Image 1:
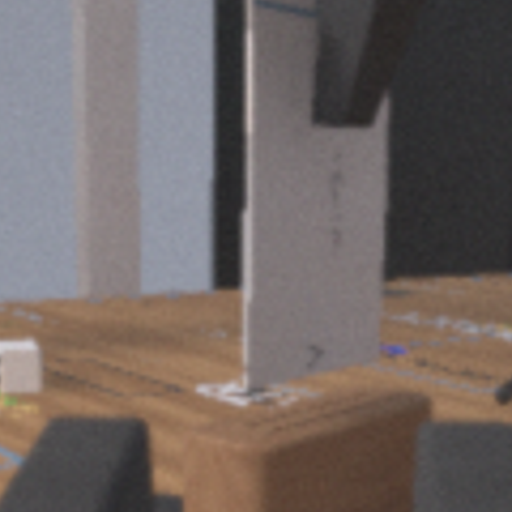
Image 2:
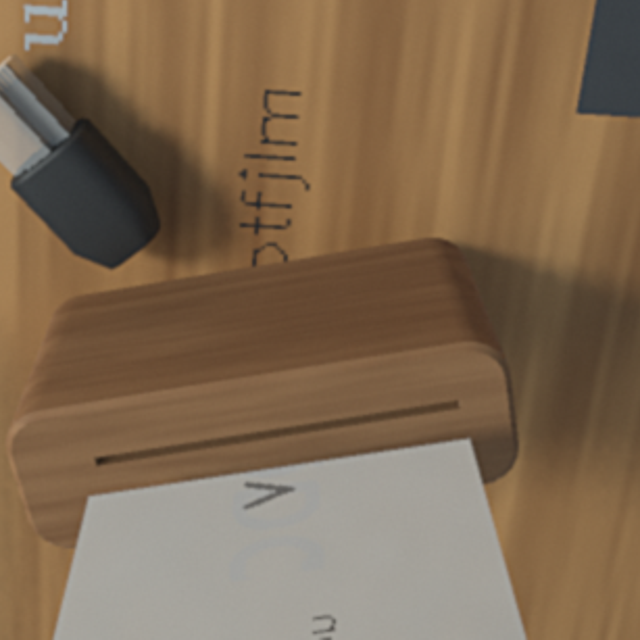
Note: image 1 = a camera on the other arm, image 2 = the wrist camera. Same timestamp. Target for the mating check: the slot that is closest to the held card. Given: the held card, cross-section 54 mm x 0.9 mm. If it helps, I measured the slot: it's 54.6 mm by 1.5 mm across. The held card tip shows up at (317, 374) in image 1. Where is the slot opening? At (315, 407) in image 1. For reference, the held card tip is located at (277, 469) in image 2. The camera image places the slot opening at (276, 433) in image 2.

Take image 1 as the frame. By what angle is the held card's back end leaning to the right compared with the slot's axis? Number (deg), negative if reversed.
-0.3
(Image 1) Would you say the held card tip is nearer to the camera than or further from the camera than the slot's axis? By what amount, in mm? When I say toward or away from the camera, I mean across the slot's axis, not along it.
0.0 mm
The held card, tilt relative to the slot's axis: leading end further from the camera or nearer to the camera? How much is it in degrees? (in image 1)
0.3° further
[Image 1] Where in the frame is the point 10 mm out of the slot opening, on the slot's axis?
(316, 367)
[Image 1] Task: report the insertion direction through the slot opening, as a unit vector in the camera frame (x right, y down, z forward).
[-0.04, 0.97, 0.23]
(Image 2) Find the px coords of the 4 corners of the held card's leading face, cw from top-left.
(98, 494), (459, 439), (460, 444), (100, 499)
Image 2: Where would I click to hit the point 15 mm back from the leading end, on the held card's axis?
(278, 545)
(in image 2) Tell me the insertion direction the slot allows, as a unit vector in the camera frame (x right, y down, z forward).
[-0.01, -0.34, 0.94]
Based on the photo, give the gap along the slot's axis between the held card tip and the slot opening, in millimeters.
8.3
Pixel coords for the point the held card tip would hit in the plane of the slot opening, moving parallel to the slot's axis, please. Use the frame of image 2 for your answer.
(277, 434)
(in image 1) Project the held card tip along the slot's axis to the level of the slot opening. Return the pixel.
(315, 407)
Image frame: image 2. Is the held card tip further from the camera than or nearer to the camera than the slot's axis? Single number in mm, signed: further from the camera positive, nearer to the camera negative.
0.1
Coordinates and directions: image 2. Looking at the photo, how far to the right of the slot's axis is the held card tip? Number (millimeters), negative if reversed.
0.2
